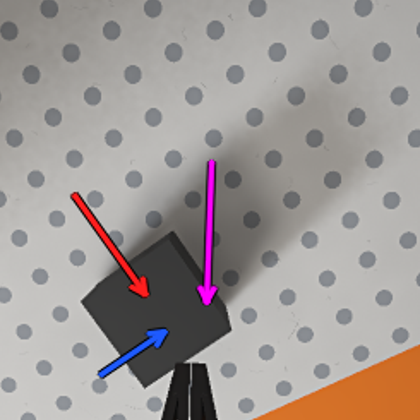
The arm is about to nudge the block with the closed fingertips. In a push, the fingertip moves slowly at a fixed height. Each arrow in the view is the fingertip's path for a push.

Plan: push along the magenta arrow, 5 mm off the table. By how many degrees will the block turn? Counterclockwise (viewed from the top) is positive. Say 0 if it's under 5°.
-32
